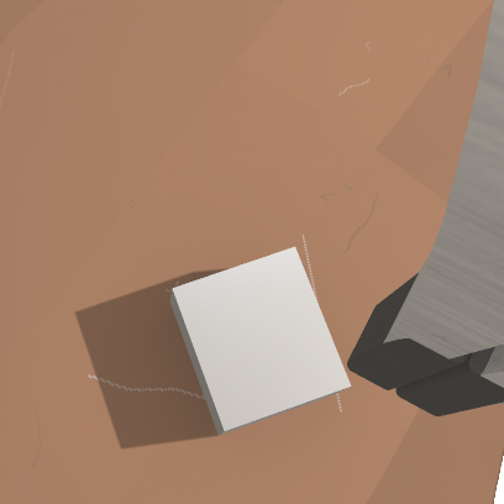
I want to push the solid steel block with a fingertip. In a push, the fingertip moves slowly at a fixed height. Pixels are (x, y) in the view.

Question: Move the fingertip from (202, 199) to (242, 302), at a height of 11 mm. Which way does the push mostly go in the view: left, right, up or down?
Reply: down

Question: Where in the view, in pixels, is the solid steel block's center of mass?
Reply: (256, 342)

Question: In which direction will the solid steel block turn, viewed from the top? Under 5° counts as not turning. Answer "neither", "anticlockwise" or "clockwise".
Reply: neither
